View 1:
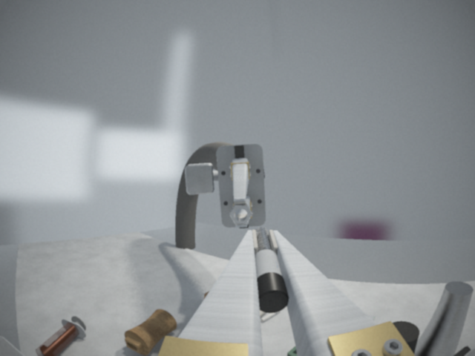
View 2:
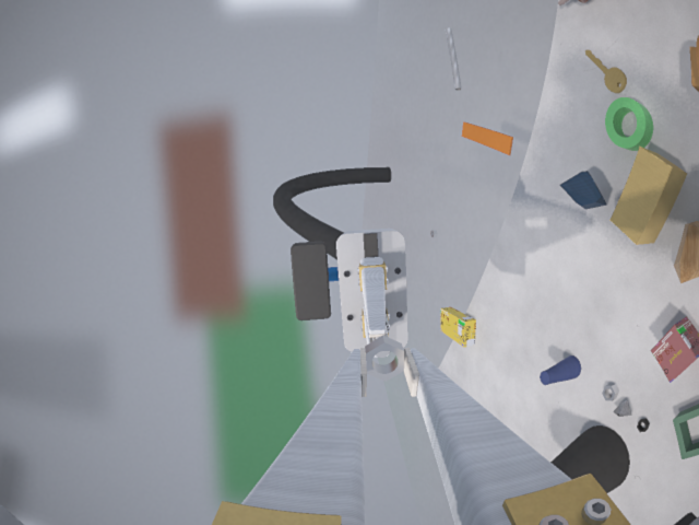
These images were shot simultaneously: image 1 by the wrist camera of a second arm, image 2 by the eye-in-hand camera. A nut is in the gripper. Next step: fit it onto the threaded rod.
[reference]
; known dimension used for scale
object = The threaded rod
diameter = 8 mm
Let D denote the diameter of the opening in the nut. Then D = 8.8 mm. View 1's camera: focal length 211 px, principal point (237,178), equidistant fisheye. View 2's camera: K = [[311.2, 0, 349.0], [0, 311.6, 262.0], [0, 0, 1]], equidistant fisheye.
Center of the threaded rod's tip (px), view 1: (260,233)
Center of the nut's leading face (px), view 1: (240,215)
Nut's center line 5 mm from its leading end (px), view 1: (240,212)
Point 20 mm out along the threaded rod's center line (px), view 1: (258,219)
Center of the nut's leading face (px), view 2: (383,353)
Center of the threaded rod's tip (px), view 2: (381,350)
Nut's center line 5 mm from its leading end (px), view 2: (384,360)
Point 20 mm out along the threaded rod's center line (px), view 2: (384,371)
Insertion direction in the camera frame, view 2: [0.05, -0.15, 0.99]
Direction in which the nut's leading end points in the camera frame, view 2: [0.02, -0.15, 0.99]
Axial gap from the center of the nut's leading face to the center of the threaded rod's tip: 26.9 mm
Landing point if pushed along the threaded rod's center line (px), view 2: (380,327)
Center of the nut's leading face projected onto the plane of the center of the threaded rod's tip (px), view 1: (240,232)

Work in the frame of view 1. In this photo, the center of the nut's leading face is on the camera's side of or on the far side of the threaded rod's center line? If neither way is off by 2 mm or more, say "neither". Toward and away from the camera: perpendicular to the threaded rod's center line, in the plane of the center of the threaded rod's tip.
neither

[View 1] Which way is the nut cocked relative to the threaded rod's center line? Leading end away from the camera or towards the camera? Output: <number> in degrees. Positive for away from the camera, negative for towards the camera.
-2

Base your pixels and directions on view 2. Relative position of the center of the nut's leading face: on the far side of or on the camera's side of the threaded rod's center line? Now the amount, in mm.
Camera's side, 11.1 mm
